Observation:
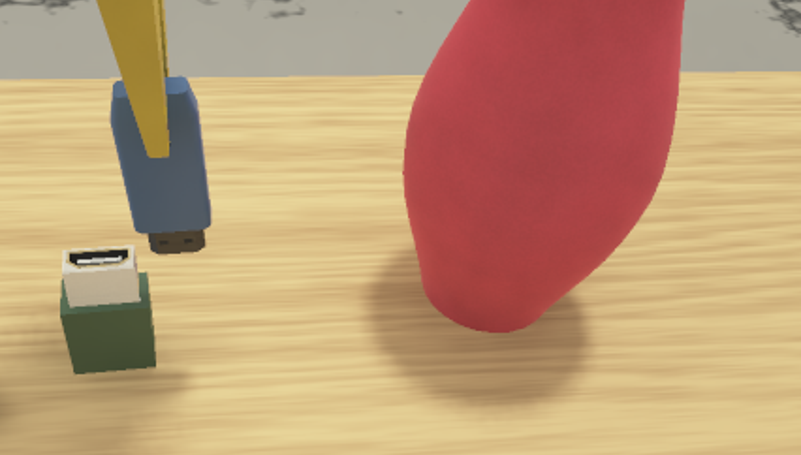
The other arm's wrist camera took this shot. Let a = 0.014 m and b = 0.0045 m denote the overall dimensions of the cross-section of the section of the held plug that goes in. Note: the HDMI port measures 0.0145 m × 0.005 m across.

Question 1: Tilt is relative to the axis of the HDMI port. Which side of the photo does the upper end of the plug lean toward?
The left.
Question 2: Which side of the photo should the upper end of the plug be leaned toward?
The right.
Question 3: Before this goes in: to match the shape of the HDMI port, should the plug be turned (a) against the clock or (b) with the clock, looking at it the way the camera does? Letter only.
a
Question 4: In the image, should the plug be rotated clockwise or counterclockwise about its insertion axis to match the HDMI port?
counterclockwise
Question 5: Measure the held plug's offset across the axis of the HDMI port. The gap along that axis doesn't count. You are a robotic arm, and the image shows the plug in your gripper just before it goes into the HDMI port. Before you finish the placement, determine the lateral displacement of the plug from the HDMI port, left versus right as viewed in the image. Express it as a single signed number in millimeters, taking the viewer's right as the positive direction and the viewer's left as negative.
+20 mm
